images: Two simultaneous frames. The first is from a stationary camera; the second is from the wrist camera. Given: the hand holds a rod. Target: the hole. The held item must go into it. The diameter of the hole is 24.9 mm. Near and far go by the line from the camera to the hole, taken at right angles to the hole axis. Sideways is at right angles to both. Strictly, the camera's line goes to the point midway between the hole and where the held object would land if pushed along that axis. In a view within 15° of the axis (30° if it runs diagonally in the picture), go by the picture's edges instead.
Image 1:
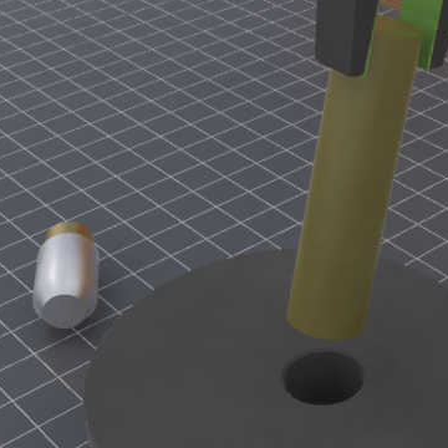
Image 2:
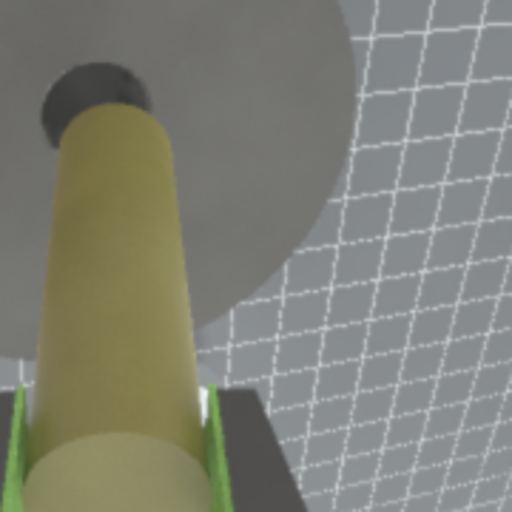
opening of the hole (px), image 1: (324, 375)
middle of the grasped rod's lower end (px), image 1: (325, 319)
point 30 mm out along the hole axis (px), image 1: (320, 295)
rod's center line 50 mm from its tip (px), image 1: (354, 165)
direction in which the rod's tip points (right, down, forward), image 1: [-0.18, 0.94, 0.28]
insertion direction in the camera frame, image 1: [0.02, 0.90, 0.44]
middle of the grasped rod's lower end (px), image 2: (115, 155)
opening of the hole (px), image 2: (95, 115)
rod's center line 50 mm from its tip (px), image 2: (115, 298)
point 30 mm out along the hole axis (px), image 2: (131, 178)
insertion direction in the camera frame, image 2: [-0.28, -0.55, 0.79]
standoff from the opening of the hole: 21 mm
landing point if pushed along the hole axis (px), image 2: (91, 112)
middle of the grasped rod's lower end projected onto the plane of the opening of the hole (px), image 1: (328, 375)
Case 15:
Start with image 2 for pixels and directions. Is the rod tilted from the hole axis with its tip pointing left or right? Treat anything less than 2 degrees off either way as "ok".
right
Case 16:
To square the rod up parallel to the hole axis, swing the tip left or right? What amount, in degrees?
left, 12.8 degrees
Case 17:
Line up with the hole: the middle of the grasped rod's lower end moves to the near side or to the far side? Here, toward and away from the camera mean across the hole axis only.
far side
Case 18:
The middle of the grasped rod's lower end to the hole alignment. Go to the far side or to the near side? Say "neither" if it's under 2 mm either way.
neither
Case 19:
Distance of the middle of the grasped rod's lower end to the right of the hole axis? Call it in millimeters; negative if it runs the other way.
-1
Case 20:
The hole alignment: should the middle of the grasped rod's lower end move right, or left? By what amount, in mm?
right, 1 mm
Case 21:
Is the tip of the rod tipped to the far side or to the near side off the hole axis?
far side
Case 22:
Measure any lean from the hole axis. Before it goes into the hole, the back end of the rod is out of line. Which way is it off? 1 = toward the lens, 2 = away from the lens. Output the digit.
1
